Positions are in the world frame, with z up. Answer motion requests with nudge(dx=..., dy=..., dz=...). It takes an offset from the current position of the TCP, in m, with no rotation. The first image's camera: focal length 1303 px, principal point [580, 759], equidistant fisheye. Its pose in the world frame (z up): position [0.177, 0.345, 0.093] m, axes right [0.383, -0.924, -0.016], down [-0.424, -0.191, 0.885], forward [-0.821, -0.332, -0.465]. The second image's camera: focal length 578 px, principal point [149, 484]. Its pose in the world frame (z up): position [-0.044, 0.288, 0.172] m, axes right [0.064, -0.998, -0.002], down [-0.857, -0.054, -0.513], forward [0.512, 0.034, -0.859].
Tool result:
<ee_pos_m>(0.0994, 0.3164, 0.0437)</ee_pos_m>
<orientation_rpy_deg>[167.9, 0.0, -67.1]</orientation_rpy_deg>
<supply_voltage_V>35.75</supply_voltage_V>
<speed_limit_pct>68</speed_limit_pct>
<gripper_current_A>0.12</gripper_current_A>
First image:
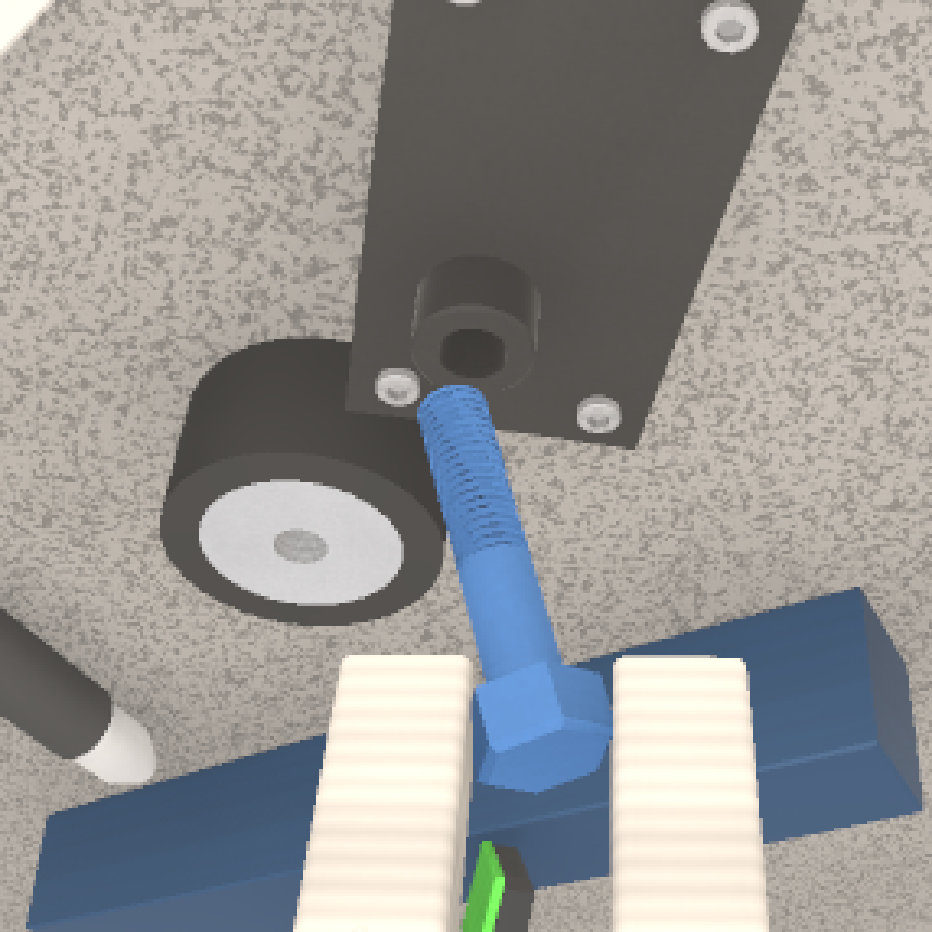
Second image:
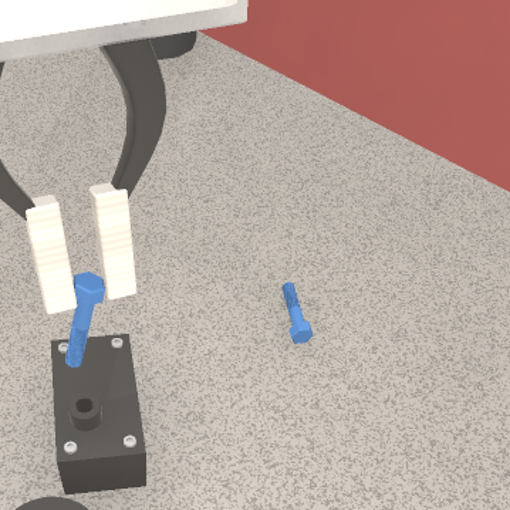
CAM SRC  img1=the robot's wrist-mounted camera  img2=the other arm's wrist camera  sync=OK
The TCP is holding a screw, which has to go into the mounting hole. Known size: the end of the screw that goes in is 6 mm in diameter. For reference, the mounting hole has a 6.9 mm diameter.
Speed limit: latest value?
68%
